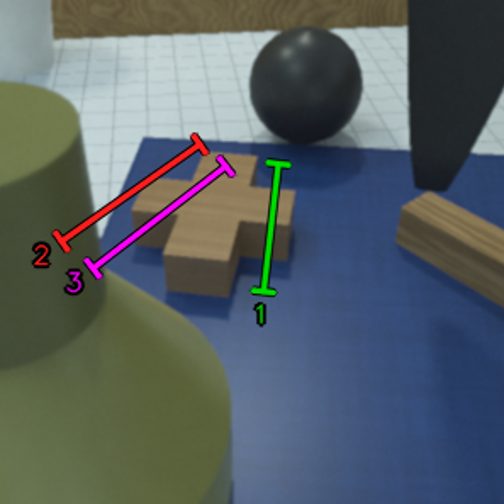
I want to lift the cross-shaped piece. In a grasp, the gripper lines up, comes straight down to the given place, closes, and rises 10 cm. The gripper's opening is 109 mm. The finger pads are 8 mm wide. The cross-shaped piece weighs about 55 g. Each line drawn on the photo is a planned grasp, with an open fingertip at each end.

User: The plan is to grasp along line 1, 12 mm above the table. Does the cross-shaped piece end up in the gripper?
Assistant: Yes.
